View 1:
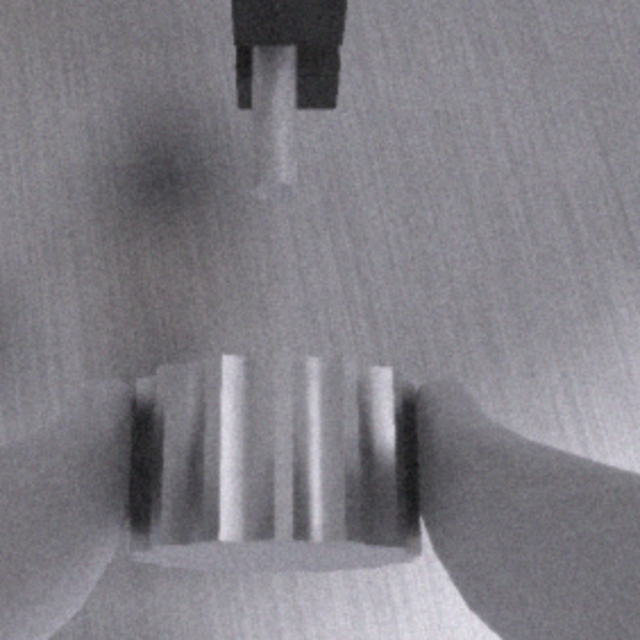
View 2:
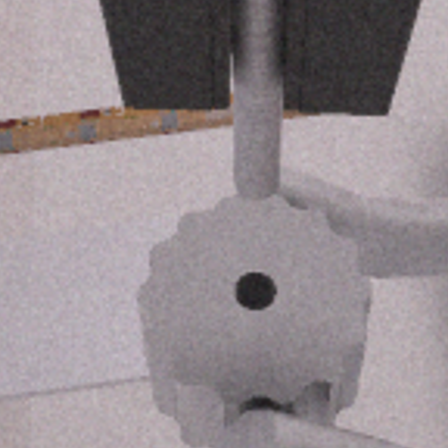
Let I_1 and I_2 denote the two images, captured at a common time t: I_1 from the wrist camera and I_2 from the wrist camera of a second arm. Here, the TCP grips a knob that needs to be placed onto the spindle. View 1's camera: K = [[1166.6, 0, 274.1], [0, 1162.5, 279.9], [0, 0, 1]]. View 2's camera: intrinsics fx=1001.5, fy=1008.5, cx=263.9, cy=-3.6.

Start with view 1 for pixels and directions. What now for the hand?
It's lined up and straight, so guide it straight on.
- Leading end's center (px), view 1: (274, 390)
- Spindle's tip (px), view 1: (274, 192)
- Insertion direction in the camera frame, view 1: [0.00, -0.94, 0.34]
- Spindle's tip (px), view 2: (256, 181)
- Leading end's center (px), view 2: (255, 290)
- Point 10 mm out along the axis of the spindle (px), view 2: (256, 230)
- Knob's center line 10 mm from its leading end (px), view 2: (254, 328)
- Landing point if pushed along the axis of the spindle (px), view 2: (256, 181)
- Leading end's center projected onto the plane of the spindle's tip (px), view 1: (274, 192)
